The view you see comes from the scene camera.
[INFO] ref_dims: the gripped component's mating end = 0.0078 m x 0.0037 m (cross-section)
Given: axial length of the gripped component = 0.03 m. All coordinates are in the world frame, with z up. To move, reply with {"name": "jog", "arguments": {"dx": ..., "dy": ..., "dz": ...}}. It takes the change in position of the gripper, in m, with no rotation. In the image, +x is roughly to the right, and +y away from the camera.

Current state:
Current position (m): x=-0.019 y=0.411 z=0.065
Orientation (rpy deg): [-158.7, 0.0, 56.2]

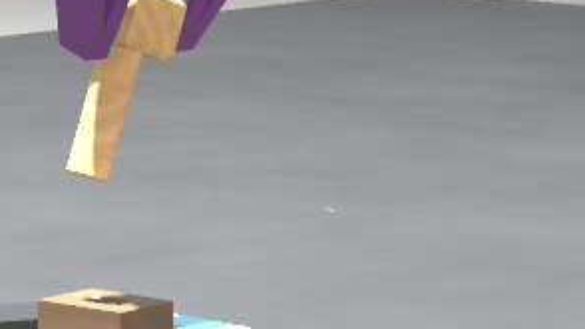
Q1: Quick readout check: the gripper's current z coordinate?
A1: 0.065 m

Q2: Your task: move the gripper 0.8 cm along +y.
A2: {"name": "jog", "arguments": {"dx": 0.000, "dy": 0.008, "dz": 0.000}}
